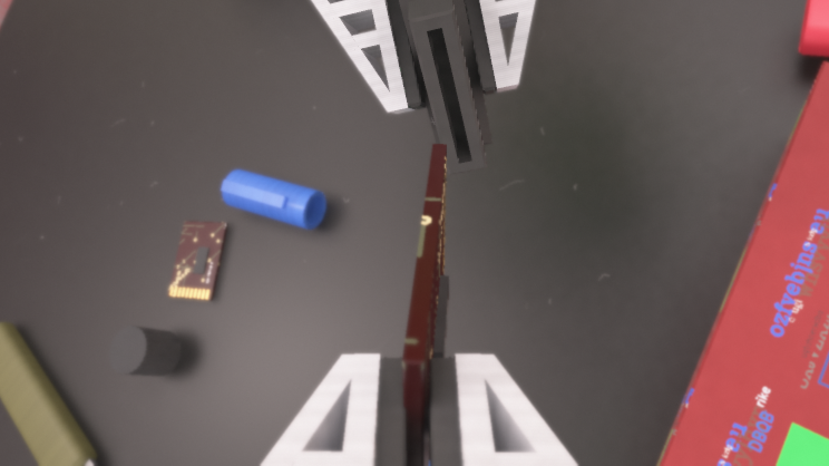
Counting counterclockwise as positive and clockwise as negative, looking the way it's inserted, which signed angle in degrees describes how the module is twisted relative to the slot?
-12.8°
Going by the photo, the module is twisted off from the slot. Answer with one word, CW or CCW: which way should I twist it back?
CCW
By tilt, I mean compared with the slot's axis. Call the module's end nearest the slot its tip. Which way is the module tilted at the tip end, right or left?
Right
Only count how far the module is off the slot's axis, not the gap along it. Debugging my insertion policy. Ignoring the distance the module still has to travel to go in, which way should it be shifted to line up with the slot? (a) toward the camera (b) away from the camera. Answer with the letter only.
a
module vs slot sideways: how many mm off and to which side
2.9 mm, left
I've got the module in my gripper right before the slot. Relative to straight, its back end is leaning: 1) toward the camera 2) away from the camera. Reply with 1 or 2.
1
